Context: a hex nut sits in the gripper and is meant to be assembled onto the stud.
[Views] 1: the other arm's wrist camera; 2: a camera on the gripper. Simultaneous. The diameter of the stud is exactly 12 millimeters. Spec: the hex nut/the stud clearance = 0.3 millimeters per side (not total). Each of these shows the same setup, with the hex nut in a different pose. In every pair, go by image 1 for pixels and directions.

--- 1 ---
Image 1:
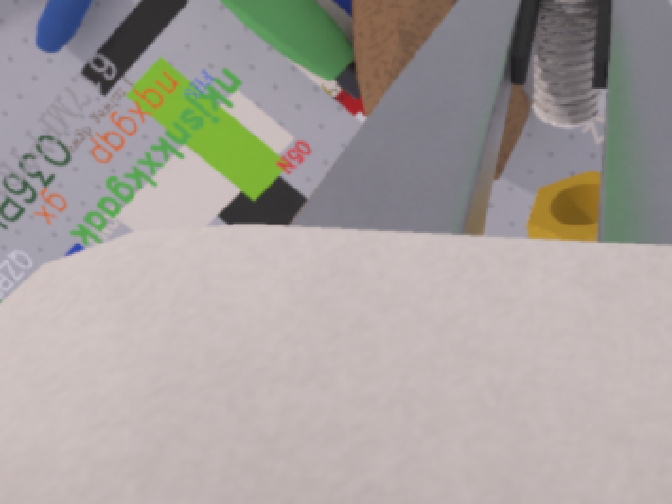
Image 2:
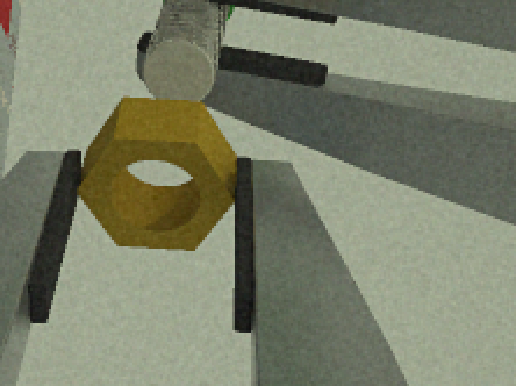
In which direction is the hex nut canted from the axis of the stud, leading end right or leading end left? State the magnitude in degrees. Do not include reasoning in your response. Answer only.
left, 9 degrees
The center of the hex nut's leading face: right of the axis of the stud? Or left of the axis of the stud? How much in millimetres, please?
right, 3.7 mm
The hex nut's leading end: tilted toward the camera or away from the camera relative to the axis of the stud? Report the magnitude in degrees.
away, 2 degrees
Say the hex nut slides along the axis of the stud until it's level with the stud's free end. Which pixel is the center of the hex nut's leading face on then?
(587, 112)

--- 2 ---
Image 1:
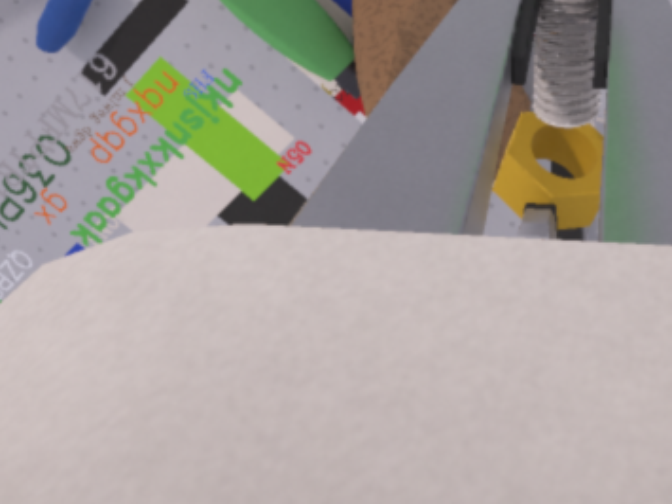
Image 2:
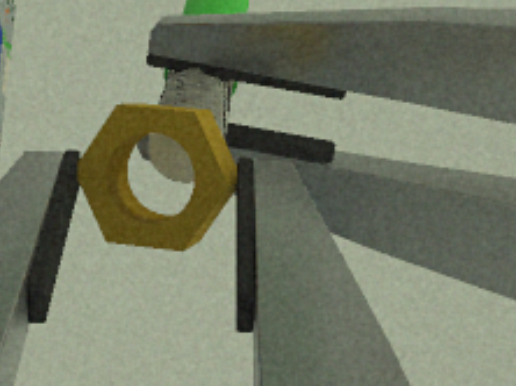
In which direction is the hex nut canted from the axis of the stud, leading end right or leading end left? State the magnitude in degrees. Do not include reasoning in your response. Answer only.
right, 17 degrees
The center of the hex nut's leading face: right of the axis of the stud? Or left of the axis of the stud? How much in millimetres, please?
left, 0.2 mm
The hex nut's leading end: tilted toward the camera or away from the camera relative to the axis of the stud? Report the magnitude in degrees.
toward, 13 degrees
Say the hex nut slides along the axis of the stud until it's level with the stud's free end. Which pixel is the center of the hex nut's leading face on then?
(565, 105)

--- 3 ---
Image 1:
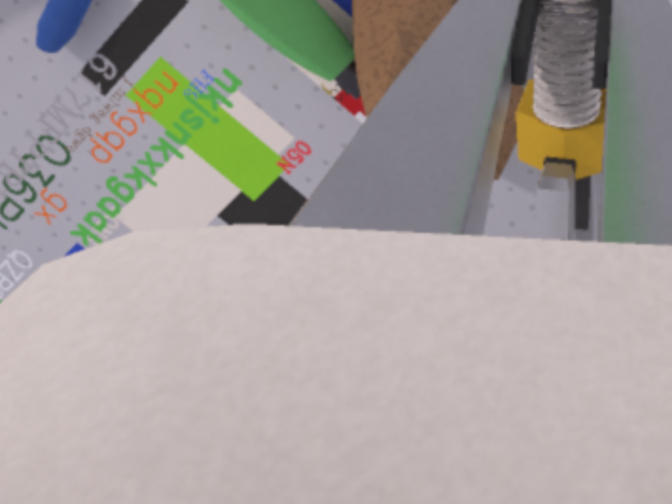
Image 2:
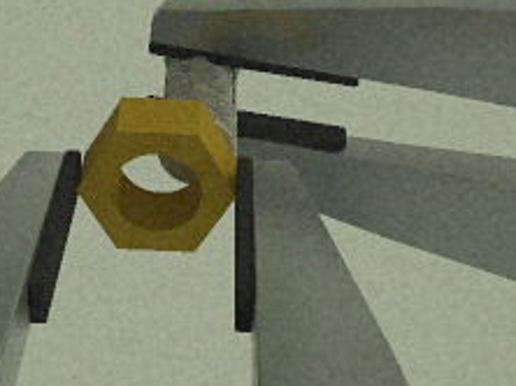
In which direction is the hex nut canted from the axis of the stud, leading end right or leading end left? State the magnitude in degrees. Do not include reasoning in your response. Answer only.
left, 3 degrees
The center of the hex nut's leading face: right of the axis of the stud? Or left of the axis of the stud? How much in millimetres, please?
right, 1.3 mm
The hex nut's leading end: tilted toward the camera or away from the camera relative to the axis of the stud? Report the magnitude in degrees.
0 degrees
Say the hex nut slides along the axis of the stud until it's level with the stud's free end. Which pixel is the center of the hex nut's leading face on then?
(574, 94)

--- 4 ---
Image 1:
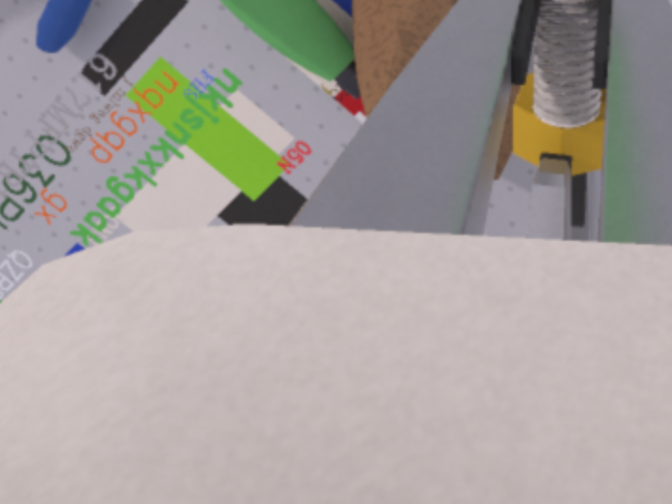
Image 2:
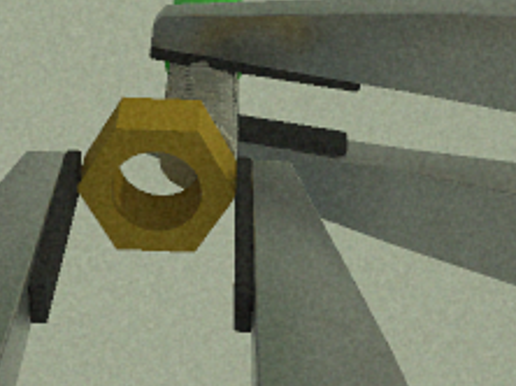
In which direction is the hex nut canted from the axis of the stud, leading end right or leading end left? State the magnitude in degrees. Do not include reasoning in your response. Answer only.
0 degrees
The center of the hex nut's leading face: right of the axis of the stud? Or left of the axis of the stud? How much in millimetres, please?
right, 0.8 mm
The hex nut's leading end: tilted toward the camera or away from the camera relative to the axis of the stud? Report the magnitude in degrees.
0 degrees
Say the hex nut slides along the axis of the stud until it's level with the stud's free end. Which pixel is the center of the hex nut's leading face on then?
(572, 93)

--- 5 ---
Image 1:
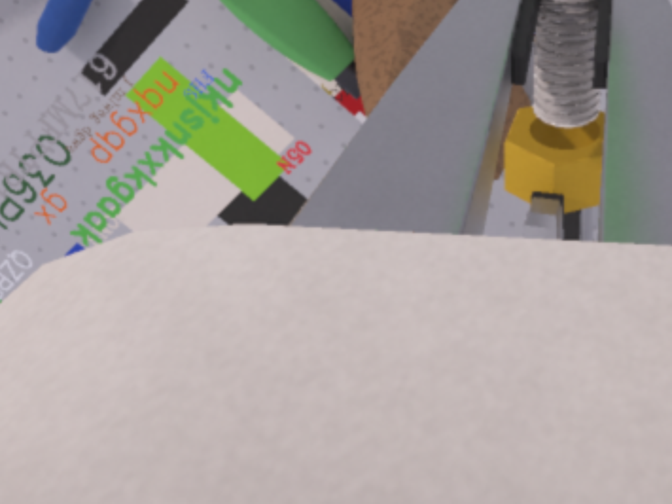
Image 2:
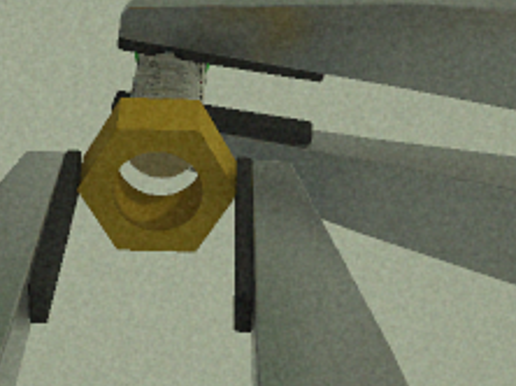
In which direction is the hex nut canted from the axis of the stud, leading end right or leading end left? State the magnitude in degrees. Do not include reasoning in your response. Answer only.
0 degrees
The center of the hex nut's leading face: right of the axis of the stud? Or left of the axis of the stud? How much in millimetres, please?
left, 0.2 mm
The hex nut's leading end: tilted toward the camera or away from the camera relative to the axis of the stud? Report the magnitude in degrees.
away, 2 degrees
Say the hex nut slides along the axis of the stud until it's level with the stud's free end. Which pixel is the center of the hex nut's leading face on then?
(565, 109)
